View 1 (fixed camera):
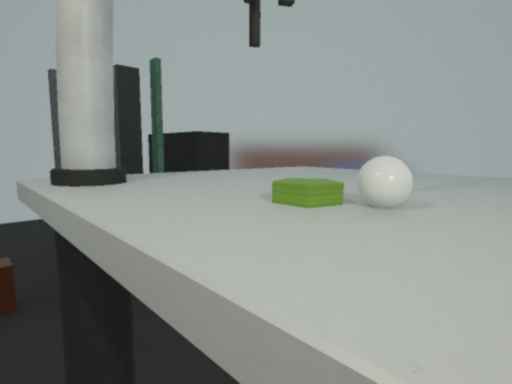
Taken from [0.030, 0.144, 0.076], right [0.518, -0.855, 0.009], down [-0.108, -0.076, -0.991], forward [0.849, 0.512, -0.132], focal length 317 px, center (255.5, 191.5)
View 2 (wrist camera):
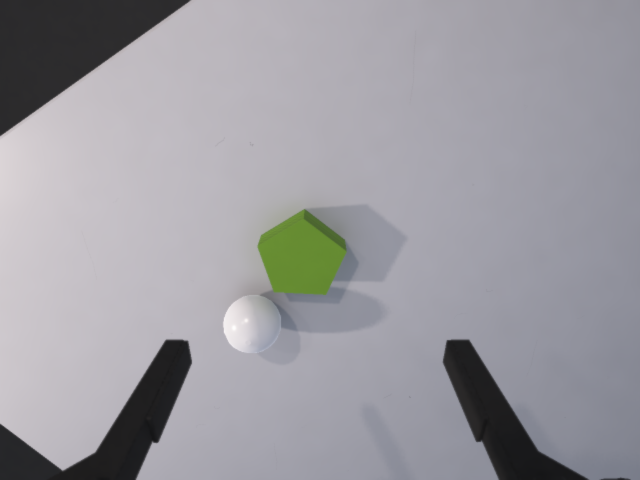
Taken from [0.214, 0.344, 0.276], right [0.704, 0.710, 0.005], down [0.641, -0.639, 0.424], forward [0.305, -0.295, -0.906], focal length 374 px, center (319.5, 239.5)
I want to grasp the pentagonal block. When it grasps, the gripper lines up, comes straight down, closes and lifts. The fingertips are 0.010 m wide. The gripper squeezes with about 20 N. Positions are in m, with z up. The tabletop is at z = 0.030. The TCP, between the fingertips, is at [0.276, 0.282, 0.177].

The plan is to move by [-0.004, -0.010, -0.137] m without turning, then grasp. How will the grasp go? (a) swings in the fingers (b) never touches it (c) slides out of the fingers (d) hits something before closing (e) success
c

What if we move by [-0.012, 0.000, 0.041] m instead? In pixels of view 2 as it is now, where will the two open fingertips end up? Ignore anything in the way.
[91, 446] and [467, 445]

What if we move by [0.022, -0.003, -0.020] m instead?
[244, 350] and [455, 350]

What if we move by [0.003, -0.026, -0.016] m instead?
[169, 363] and [383, 362]

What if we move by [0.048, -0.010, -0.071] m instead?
[288, 320] and [442, 320]
